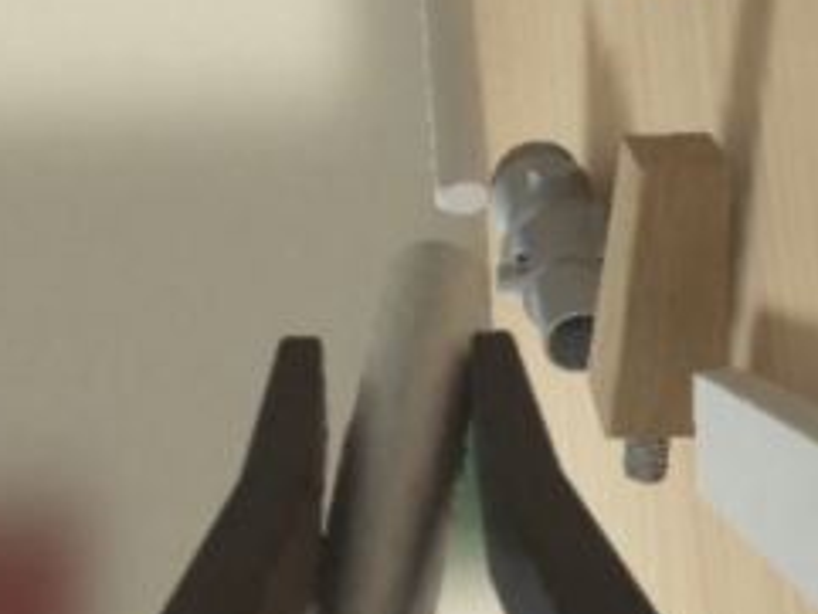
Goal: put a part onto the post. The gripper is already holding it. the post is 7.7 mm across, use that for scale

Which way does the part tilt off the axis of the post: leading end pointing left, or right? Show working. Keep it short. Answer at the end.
Leading end at [439, 274]
30 mm back along its center line: [397, 483]
If it were straight, that would be at [454, 493]
The difference has a component of 55.2 px left
At about 9.18 px/mm, that's 55.2 / 9.18 = 6.0 mm
Its back end leans asin(6.0 / 30) = 12° that way, so its leading end points right
Final answer: Right

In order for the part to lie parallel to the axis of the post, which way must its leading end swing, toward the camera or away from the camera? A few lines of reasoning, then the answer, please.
If it were straight, the part would be seen about 53° from end-on
It's seen about 50° from end-on
Its back end leans 53 - 50 = 3° toward the camera, so its leading end points away from the camera
Final answer: Toward

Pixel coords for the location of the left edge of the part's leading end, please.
[388, 271]

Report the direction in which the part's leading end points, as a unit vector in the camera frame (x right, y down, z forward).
[0.18, -0.76, 0.63]

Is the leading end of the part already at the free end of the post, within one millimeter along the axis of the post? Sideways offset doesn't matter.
No

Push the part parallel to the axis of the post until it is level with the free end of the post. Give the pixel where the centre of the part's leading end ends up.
[434, 199]
